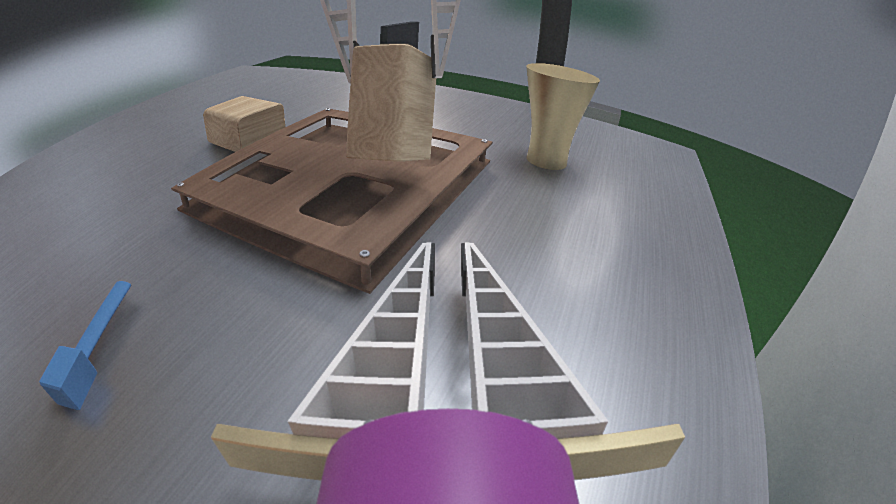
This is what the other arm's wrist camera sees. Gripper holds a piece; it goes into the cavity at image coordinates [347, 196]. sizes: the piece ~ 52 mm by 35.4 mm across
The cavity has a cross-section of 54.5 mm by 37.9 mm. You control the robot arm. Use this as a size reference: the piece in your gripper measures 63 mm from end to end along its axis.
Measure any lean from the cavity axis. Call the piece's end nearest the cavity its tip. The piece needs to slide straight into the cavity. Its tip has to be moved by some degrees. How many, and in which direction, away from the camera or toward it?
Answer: 21 degrees, away from the camera.
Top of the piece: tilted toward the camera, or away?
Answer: Away
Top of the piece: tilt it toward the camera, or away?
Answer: Toward
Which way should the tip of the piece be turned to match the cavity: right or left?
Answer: Right
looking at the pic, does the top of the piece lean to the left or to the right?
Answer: right
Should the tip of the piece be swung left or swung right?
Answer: It should be swung right.
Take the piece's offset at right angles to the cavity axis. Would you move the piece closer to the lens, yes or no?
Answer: Yes
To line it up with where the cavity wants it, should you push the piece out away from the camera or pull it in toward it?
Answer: Pull in
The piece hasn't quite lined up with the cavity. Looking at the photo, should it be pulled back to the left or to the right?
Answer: It should be pulled back to the left.
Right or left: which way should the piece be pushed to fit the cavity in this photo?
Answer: It should be pushed to the left.
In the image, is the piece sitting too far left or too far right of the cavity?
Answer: Right
